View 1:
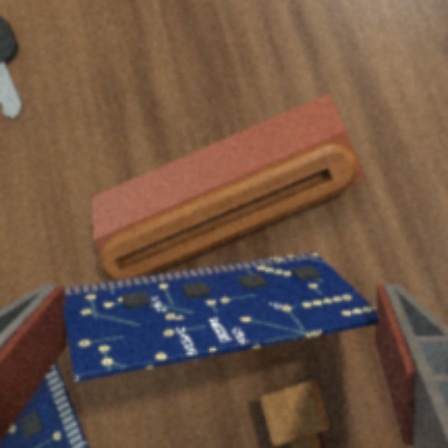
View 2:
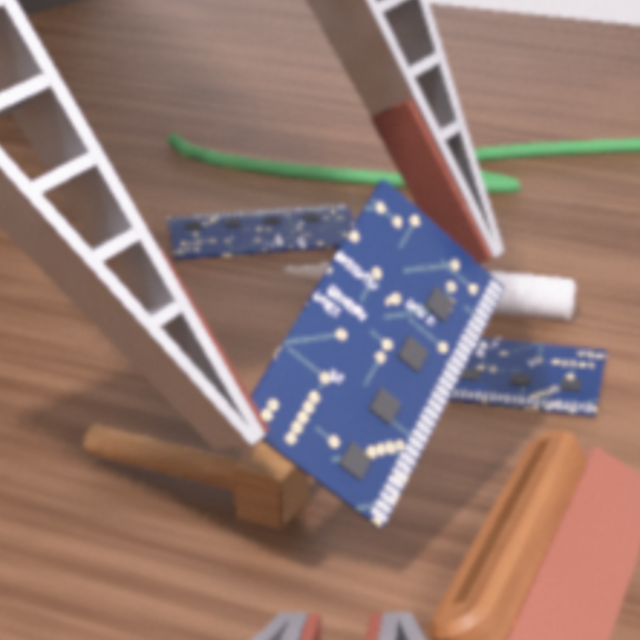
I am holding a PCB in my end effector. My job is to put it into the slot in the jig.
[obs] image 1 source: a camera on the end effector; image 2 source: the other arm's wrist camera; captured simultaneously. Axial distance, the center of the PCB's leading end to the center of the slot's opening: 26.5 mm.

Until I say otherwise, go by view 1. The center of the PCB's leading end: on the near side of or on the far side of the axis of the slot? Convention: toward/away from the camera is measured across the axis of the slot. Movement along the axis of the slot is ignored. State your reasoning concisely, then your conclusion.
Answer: View 1: leading end at (195, 271), slot at (222, 219)
View 2: leading end at (445, 401), slot at (506, 512)
Let g be the gap along the axis, d the offset away from view 1's camera, and s the offset to the right in view 1
s ≈ -2.3 mm
In view 1 it looks 14.4 mm out along the axis: 0.29 g + 0.96 d + 0.02 s = 14.4
In view 2 it looks 27.4 mm out along the axis: 0.93 g + 0.35 d - 0.11 s = 27.4
Solving: g = 26.5 mm, d = 7.0 mm
So: Far side

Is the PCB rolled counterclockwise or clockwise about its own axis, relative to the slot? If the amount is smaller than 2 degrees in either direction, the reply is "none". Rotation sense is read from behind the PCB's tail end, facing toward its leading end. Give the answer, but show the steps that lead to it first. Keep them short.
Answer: Across its leading end, its midline runs from (65, 290) to (310, 254)
Matched to the slot, that would run from (80, 337) to (302, 211)
So it's rolled about 24° clockwise
So: Clockwise

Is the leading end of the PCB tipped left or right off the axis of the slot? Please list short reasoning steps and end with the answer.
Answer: Leading end at (195, 271)
30 mm back along its center line: (230, 327)
If it were straight, that would be at (177, 321)
The difference has a component of 51.9 px right
At about 4.69 px/mm, that's 51.9 / 4.69 = 11.1 mm
Its tail end leans asin(11.1 / 30) = 22° that way, so its leading end points left
So: Left

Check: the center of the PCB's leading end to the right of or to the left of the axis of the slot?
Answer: Left
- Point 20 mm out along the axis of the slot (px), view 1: (215, 241)
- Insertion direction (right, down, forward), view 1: [0.00, -0.17, 0.99]
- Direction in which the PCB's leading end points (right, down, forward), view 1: [-0.36, -0.24, 0.90]
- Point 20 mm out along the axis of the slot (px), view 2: (464, 435)
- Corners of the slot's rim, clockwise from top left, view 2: (538, 441), (552, 436), (466, 601), (449, 605)
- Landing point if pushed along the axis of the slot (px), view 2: (500, 501)
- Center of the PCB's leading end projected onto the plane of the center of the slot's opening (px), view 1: (207, 239)

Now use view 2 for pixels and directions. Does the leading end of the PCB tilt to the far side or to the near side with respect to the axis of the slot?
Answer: Far side

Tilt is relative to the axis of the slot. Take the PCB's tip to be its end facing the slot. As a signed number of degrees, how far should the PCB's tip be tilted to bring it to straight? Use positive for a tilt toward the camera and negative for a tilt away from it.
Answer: +9°
